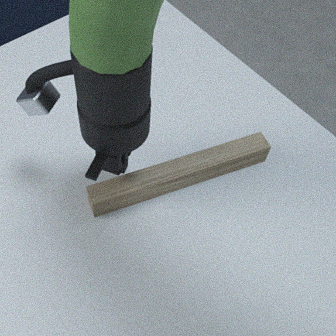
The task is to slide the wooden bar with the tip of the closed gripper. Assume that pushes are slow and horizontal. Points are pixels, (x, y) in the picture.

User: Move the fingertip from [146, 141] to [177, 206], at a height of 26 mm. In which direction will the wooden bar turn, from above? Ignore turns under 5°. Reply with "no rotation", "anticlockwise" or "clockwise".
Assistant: anticlockwise
